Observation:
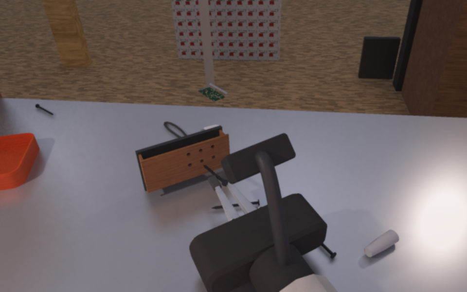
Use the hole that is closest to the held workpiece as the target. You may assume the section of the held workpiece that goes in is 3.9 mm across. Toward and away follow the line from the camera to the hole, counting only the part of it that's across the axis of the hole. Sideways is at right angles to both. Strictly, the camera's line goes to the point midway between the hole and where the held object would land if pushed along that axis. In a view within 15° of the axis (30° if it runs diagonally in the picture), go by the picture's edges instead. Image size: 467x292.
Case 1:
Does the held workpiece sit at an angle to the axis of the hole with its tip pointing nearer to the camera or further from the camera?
further
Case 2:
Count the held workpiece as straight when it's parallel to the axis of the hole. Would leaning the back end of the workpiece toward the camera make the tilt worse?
Yes
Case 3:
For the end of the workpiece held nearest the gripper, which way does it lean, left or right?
right
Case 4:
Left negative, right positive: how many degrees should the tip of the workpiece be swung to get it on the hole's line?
7°
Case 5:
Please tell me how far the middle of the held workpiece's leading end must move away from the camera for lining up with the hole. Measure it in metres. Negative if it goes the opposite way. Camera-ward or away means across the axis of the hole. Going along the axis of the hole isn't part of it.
0.0021
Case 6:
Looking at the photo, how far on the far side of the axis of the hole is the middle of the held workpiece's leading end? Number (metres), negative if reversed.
-0.0021
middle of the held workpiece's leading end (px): (203, 165)
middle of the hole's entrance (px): (201, 161)
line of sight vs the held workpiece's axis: 33°
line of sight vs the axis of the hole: 41°
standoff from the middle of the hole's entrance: 0.0112 m
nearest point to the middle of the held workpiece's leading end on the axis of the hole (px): (205, 165)
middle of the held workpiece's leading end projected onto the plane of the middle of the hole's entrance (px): (200, 160)
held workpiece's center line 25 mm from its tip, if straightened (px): (210, 175)
